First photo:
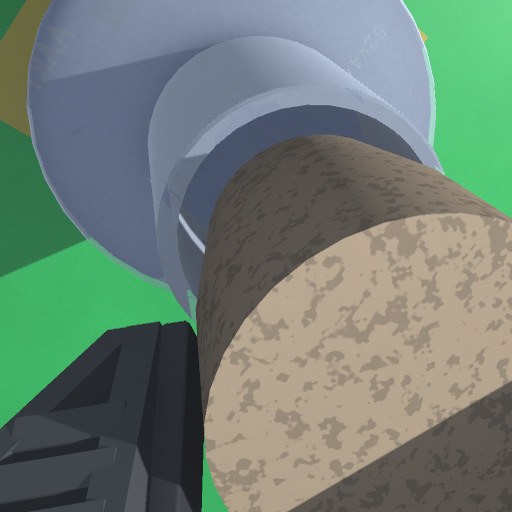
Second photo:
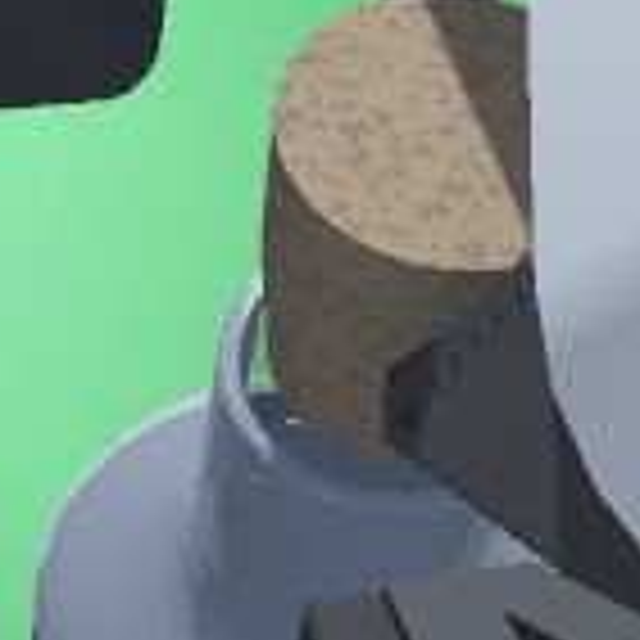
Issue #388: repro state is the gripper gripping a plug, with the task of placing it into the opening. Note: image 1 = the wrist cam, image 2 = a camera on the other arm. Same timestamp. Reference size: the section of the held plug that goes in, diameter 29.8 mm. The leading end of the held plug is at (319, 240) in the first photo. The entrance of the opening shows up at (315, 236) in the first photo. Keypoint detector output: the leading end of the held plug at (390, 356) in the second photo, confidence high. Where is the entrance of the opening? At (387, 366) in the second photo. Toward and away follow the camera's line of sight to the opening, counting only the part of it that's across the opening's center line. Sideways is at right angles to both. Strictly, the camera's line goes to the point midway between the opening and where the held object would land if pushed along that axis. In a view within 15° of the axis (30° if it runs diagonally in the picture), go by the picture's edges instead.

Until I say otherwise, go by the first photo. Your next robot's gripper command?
It's lined up and straight, so guide it straight in.
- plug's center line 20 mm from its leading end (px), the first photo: (369, 323)
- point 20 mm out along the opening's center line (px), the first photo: (362, 317)
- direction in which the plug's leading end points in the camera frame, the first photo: [-0.37, -0.44, 0.82]
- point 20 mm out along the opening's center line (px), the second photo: (423, 241)
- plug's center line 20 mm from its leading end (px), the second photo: (426, 228)
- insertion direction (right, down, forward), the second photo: [-0.01, 0.45, 0.89]
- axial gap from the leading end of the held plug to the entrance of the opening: 1.4 mm
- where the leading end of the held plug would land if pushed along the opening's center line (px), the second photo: (387, 365)
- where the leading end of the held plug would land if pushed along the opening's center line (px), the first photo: (316, 236)
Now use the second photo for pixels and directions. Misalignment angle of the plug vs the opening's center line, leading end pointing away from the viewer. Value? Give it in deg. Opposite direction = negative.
0
